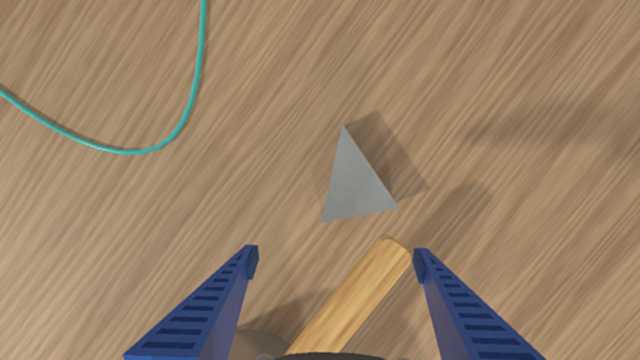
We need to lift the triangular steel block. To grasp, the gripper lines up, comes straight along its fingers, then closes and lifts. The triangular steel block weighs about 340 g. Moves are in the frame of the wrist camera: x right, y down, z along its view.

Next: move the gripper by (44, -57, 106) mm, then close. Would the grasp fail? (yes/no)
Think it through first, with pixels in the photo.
Open fingertips: (341, 147) and (435, 148)
Their height above the table: 4 mm
Way in: a finger hits the triangular steel block at (338, 163).
Answer: yes

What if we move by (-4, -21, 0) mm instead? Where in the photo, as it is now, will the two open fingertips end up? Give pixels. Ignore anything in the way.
(249, 204) and (403, 206)

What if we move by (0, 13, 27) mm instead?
(267, 265) and (399, 268)
